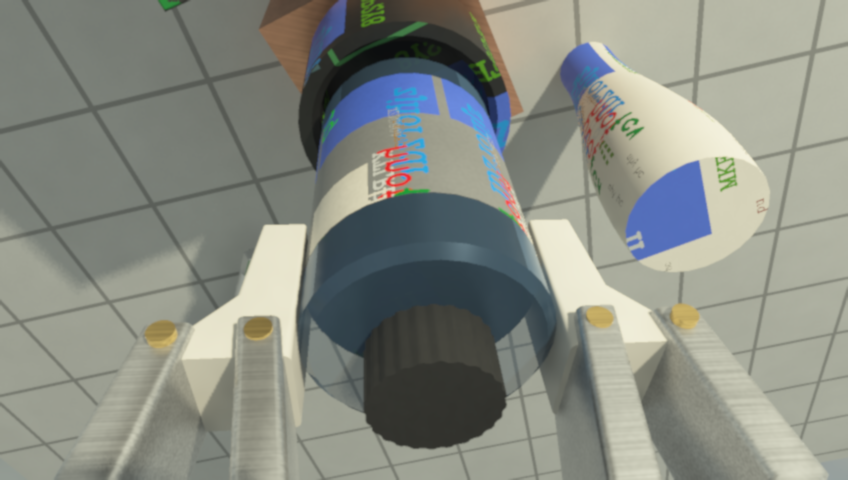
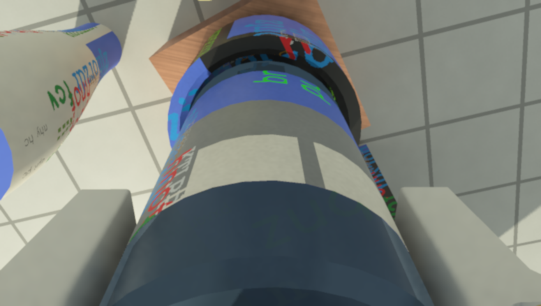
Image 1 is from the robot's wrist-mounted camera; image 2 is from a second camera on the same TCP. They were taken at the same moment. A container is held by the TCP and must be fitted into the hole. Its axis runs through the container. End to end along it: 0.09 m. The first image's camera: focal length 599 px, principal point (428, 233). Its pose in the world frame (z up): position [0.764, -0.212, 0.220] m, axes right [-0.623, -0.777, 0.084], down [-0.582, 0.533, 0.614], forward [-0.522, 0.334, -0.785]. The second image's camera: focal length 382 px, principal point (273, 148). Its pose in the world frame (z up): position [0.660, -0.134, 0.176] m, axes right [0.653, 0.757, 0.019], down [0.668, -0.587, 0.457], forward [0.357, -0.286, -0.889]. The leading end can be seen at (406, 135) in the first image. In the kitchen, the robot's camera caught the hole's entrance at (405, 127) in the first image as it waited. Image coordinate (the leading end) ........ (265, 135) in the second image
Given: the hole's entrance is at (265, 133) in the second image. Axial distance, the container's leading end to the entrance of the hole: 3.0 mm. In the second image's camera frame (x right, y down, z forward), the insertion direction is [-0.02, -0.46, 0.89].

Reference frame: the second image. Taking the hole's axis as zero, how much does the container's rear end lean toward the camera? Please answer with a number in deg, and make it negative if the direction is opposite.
0
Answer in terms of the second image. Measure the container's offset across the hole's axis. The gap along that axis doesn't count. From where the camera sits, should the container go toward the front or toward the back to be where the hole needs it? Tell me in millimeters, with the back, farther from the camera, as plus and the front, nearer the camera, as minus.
+0.8 mm
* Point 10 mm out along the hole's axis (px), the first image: (408, 145)
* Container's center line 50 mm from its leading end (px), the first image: (418, 249)
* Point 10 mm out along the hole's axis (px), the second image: (265, 148)
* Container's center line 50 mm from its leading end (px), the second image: (266, 251)
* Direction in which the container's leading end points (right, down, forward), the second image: [-0.02, -0.46, 0.89]
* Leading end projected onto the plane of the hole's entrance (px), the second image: (265, 131)
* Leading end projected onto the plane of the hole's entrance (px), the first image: (405, 130)
